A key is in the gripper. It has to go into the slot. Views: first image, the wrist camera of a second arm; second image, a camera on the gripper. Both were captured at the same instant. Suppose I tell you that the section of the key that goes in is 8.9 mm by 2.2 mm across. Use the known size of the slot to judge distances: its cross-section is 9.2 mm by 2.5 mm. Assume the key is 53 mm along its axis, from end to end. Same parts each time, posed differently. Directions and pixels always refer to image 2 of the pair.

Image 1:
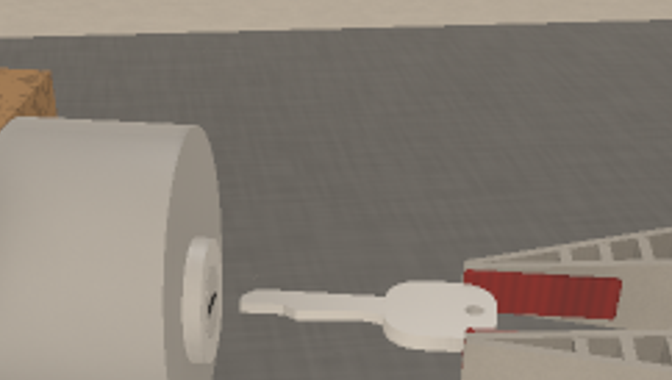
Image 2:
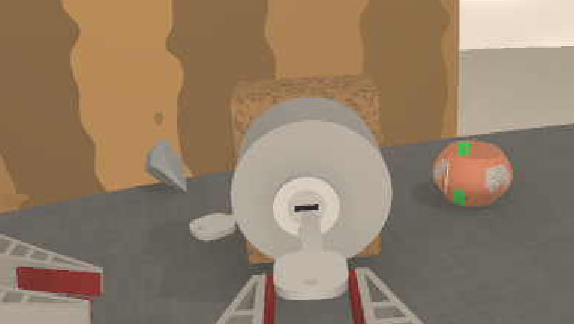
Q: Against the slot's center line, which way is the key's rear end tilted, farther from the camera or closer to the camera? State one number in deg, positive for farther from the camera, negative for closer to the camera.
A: 0
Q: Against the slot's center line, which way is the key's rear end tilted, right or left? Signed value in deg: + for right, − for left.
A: 0
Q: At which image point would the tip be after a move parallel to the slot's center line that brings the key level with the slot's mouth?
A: (306, 207)

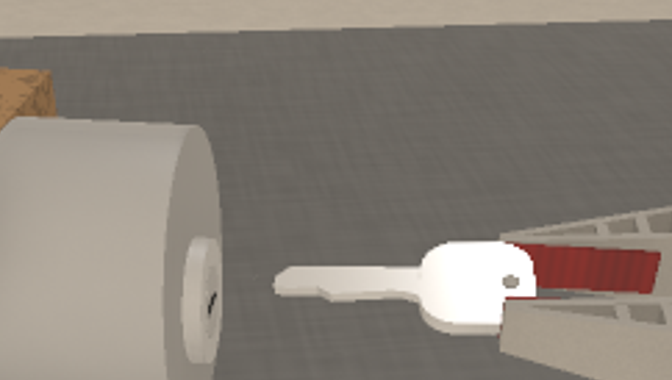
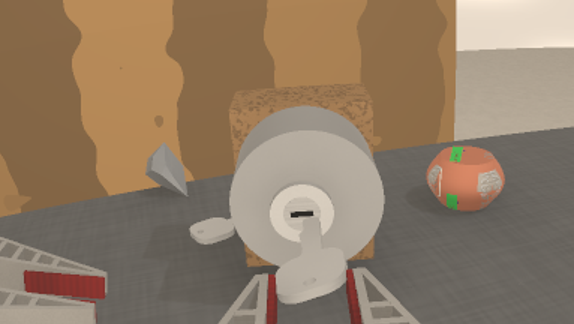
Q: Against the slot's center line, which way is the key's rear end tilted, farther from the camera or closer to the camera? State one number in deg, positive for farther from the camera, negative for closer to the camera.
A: -3
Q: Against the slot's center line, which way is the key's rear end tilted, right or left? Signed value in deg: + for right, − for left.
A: 0
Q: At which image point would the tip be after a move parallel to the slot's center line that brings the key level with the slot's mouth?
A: (306, 205)

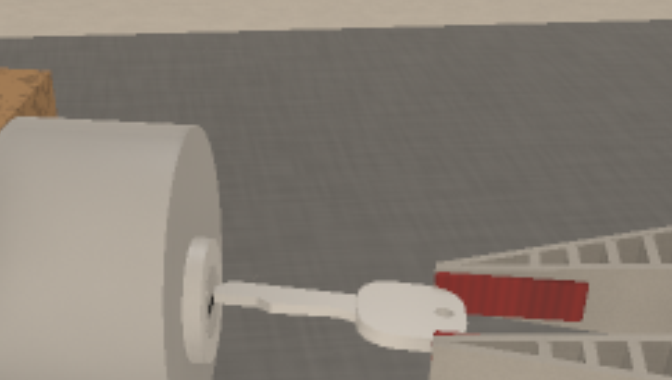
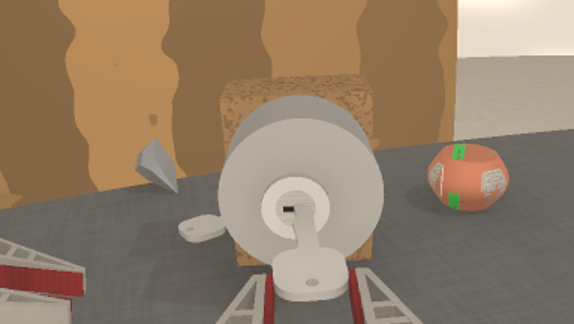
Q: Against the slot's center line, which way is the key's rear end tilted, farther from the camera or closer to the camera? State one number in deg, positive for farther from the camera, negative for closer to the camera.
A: 5
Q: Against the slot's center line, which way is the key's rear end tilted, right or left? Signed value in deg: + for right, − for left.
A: 4
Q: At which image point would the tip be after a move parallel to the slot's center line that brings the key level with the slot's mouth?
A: (298, 205)
